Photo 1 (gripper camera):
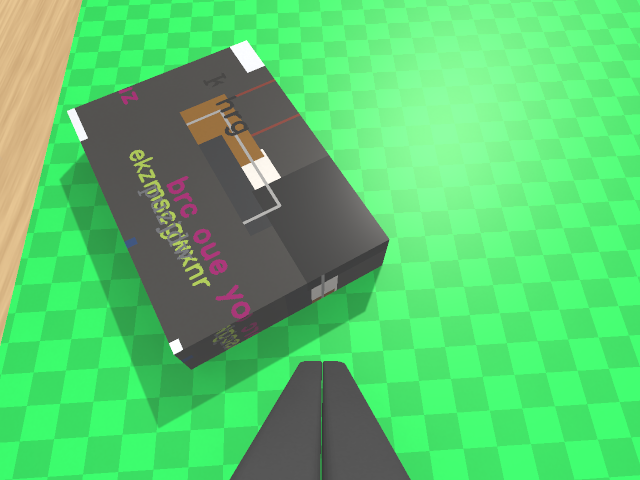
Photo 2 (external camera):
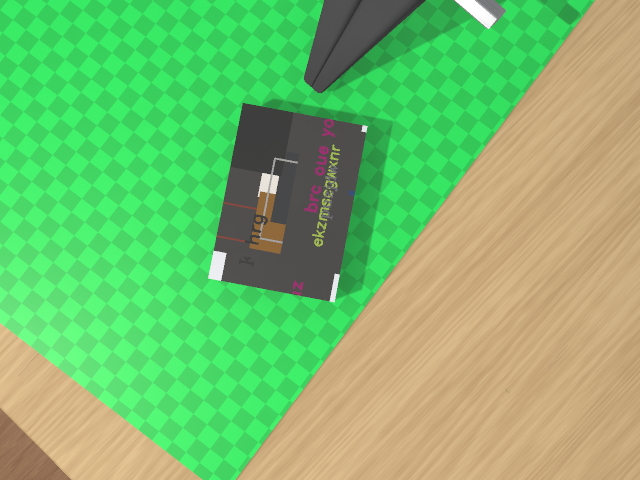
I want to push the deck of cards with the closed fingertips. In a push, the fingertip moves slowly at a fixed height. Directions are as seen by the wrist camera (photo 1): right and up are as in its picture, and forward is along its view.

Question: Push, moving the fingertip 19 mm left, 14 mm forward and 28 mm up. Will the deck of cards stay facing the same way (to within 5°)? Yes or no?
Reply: Yes
